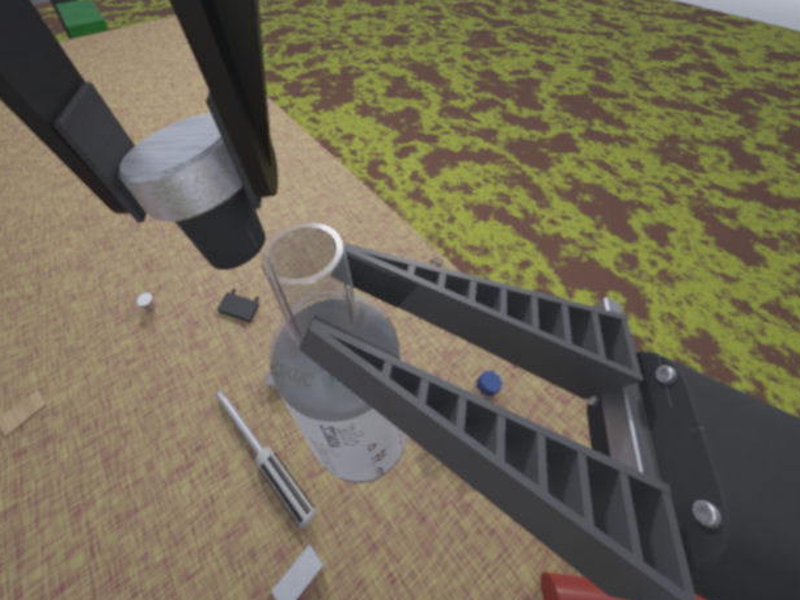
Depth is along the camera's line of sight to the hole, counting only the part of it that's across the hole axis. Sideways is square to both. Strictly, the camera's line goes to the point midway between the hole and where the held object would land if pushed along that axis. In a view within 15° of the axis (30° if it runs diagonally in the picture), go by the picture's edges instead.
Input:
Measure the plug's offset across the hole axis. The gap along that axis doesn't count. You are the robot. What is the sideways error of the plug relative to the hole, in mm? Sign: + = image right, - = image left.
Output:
-16.7 mm
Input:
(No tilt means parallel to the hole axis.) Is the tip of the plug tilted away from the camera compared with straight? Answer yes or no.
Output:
no
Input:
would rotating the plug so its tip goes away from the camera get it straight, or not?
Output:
yes
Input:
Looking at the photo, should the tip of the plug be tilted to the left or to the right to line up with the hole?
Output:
To the left.
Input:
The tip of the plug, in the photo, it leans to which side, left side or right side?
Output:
right
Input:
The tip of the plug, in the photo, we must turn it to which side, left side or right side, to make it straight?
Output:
left
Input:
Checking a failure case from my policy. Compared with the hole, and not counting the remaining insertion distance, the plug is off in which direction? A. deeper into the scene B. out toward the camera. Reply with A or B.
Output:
A
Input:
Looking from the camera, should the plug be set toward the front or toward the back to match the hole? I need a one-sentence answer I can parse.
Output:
It should be set toward the front.
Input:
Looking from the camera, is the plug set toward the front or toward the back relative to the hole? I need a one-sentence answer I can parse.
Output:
It is set toward the back.
